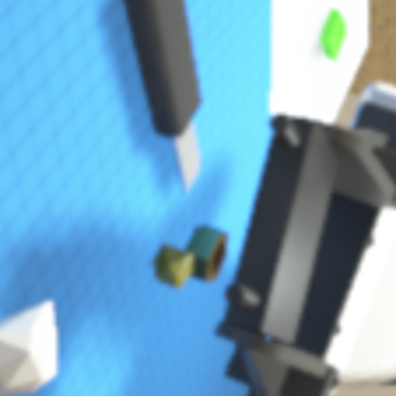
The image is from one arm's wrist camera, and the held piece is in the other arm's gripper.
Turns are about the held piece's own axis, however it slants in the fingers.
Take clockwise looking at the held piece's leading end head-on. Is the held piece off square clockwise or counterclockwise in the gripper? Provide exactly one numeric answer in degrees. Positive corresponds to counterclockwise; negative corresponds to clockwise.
7.2
